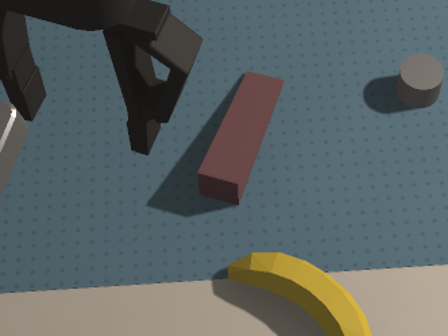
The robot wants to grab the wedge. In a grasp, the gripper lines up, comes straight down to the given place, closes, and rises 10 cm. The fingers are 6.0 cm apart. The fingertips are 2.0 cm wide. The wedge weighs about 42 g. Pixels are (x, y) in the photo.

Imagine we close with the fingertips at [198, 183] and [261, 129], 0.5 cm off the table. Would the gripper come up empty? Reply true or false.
true
